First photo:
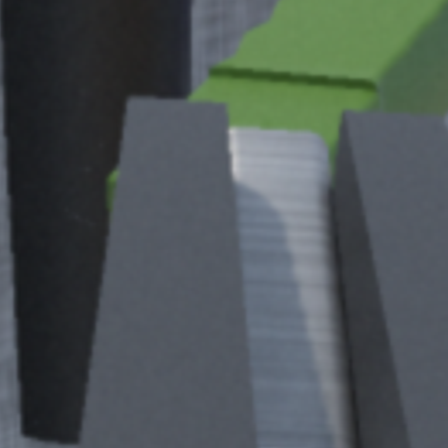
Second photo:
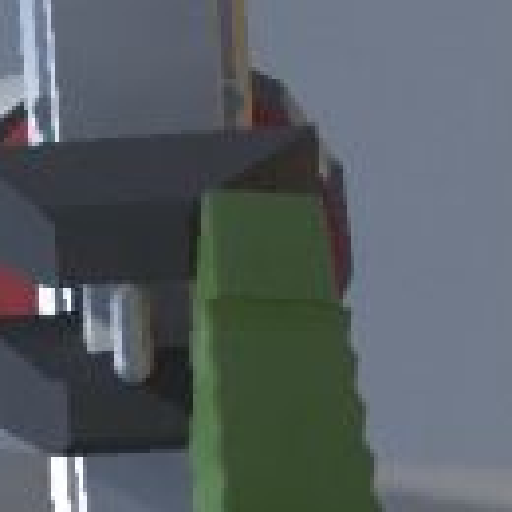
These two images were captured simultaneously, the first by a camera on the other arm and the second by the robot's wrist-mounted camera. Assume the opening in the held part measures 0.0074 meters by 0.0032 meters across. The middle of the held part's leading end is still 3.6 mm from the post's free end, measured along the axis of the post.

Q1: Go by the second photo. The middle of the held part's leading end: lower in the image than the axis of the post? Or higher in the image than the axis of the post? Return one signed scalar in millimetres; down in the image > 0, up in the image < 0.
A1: -4
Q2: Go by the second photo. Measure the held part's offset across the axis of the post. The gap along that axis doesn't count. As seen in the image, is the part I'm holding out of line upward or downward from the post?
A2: upward
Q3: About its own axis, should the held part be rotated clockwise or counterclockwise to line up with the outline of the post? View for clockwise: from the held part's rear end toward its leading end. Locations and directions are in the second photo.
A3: counterclockwise
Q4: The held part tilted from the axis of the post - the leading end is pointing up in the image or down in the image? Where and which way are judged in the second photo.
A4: up
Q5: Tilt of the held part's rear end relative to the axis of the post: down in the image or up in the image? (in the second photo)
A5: down
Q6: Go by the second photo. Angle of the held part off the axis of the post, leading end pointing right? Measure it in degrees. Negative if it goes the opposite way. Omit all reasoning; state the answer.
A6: -2
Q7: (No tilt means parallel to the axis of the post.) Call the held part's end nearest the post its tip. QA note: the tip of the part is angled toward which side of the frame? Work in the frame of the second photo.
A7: Left
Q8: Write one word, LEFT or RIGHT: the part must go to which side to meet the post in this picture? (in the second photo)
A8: LEFT
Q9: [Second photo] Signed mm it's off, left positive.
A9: -9 mm
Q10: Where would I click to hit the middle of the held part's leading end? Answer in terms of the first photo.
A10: (199, 246)
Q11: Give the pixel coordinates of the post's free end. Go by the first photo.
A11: (271, 145)
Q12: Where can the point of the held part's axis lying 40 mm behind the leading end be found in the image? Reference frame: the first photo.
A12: (391, 31)
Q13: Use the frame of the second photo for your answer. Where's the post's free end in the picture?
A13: (131, 334)
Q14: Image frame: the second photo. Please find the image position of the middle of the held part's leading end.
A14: (255, 275)
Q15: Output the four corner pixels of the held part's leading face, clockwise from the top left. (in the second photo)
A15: (203, 187), (323, 194), (305, 360), (189, 354)
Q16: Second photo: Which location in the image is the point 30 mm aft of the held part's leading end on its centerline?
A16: (278, 469)
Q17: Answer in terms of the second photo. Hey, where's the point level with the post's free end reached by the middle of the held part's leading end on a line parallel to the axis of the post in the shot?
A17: (254, 273)
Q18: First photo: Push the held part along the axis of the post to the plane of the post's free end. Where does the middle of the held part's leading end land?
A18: (200, 273)
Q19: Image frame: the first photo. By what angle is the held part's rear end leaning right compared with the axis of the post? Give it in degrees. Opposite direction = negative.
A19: 21
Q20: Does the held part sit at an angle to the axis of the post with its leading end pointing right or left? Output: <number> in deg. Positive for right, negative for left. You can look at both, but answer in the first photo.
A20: -21
